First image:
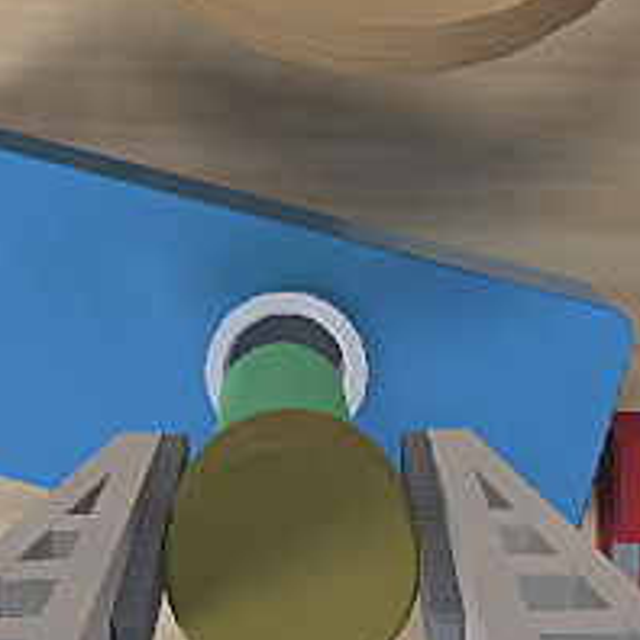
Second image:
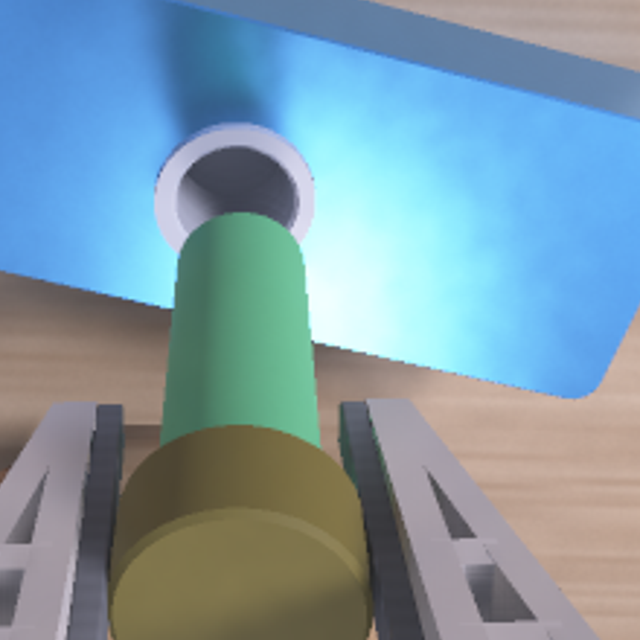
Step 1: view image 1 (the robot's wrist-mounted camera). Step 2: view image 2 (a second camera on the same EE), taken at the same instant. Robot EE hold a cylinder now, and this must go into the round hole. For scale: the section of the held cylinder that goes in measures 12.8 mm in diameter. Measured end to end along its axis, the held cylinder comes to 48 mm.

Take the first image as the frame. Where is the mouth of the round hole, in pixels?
(286, 372)
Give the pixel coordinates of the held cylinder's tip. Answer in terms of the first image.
(282, 404)
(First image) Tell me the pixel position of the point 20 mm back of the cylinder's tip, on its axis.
(285, 459)
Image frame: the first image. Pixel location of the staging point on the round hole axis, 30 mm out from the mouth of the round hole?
(279, 444)
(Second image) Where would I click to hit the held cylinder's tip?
(240, 269)
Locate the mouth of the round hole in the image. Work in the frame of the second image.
(235, 203)
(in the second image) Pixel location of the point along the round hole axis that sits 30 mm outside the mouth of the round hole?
(245, 352)
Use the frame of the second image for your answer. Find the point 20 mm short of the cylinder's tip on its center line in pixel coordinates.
(240, 383)
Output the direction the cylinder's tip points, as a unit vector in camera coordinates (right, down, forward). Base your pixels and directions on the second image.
[0.03, -0.47, 0.88]
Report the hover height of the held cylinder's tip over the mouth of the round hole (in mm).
14.9
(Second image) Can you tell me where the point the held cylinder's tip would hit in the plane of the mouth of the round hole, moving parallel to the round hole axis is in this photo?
(236, 203)
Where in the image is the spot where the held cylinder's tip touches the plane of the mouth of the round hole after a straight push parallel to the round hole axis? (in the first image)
(285, 372)
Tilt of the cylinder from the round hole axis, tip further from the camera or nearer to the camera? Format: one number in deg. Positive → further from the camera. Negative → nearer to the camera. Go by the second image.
0
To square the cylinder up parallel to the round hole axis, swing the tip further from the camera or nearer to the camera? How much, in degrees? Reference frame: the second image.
0°
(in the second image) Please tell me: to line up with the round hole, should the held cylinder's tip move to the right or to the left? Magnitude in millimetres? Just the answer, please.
0.1 mm left
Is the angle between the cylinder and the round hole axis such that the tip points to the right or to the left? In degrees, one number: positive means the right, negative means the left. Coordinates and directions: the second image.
2
